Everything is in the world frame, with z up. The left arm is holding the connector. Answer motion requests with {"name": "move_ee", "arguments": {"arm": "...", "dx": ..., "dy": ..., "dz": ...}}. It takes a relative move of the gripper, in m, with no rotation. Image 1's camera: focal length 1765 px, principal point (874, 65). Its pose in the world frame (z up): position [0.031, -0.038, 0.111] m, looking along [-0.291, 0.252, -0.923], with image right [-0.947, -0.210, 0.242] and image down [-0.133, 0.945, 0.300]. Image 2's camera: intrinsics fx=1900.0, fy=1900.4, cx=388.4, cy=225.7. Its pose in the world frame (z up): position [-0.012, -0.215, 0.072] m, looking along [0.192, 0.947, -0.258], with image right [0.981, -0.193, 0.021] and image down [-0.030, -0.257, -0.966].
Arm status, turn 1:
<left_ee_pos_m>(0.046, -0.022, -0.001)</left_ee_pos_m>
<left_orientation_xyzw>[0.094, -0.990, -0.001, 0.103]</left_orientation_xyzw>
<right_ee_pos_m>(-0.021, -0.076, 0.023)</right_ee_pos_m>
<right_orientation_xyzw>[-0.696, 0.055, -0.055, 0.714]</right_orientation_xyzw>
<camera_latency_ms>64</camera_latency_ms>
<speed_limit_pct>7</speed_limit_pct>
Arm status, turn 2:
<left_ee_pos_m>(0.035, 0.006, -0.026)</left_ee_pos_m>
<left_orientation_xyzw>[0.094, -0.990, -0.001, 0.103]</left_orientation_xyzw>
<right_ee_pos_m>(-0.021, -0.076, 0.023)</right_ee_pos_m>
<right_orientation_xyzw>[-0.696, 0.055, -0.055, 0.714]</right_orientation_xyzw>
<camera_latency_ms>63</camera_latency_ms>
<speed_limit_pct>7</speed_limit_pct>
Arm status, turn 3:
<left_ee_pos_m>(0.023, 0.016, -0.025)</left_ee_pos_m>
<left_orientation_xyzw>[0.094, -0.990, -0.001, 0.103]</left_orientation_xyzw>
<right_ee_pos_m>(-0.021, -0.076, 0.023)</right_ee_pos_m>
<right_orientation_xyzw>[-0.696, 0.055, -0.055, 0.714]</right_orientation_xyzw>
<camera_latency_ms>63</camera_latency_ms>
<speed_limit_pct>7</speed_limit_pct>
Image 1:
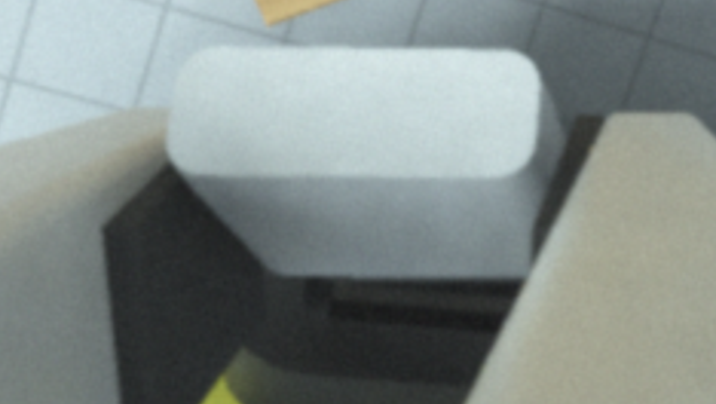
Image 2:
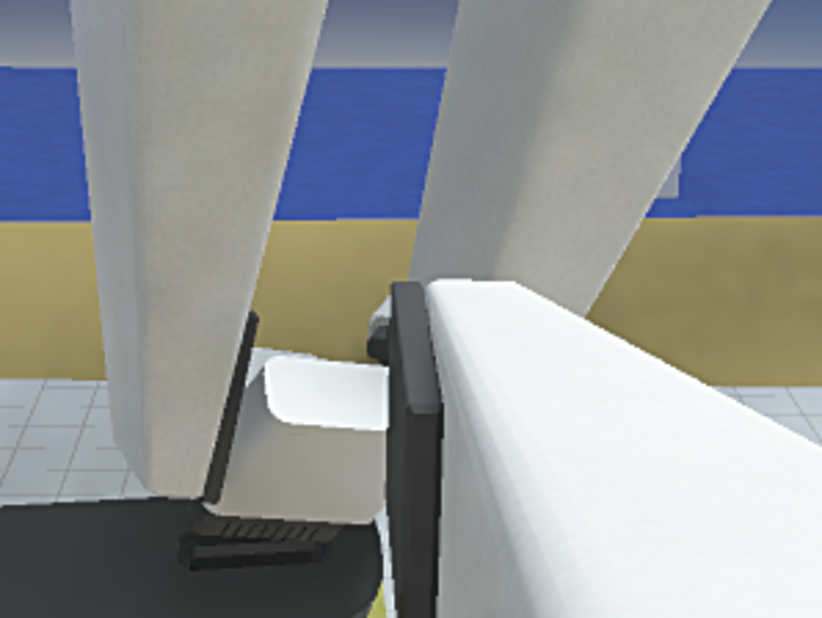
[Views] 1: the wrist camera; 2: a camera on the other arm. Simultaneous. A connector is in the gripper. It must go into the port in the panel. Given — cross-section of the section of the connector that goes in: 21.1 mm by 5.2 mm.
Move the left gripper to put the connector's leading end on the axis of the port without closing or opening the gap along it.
{"name": "move_ee", "arguments": {"arm": "left", "dx": 0.000, "dy": 0.000, "dz": 0.000}}
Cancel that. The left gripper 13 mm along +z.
{"name": "move_ee", "arguments": {"arm": "left", "dx": 0.000, "dy": 0.000, "dz": 0.013}}
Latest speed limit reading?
7%
